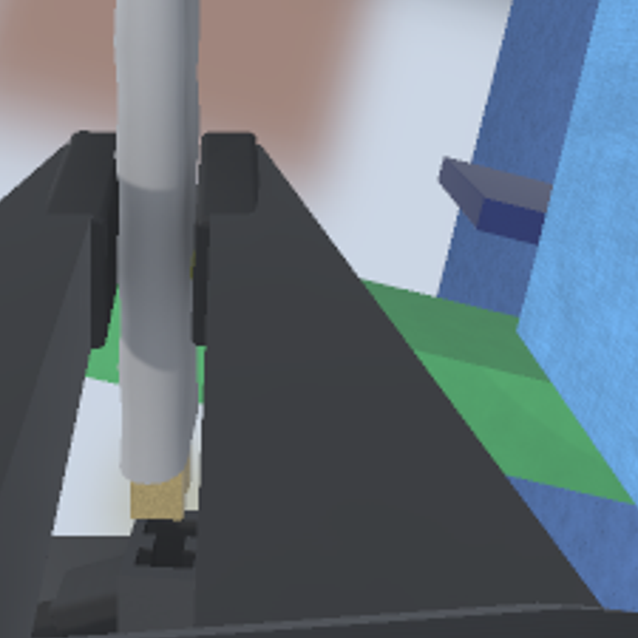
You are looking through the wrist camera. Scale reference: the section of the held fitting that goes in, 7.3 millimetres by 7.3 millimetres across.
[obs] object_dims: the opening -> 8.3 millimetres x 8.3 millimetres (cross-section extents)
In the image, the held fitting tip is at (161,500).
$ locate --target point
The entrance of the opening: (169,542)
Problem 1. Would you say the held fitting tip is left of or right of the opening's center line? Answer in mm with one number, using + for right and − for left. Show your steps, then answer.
Tip at (161,500), opening at (169,542)
Gap along the axis ≈ 5.6 mm
Pushed straight in, it lands at (160,533)
Its miss has a component of 9.0 px left
Scale that way ≈ 7.03 px/mm
Offset = 9.0 / 7.03 = 1.3 mm
Answer: -1.3
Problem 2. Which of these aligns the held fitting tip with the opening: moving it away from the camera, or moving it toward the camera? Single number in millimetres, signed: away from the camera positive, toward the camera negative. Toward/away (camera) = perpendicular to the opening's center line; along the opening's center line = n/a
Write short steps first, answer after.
Tip at (161,500), opening at (169,542)
Gap along the axis ≈ 5.6 mm
Pushed straight in, it lands at (160,533)
Its miss has a component of 10.0 px away from the camera
Scale that way ≈ 5.69 px/mm
Offset = 10.0 / 5.69 = 1.8 mm
Answer: -1.8
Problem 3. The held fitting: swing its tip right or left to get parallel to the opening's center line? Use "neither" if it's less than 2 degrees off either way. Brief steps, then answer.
Tip at (161,500)
50 mm back along its center line: (160,177)
If it were straight, that would be at (169,185)
The difference has a component of 9.6 px left
At about 7.6 px/mm, that's 9.6 / 7.6 = 1.3 mm
Its back end leans asin(1.3 / 50) = 1° that way, so its tip points right
Answer: neither
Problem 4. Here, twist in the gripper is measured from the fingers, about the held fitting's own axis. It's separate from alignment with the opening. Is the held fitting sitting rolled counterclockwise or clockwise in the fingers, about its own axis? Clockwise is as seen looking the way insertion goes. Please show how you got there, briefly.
Across its tip, its midline runs from (136,500) to (186,501)
Square in the fingers, that would run from (135,502) to (187,499)
So it's rolled about 7° clockwise
Answer: clockwise
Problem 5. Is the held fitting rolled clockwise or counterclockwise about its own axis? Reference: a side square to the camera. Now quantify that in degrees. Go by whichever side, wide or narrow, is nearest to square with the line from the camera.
clockwise, 11 degrees
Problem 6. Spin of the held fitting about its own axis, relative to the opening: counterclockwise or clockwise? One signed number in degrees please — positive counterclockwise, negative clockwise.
2
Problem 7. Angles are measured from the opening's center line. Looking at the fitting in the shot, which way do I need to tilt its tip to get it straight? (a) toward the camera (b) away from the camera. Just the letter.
b
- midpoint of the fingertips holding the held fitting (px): (164,187)
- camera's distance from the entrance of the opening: 16.1 cm
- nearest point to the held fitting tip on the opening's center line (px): (170,509)
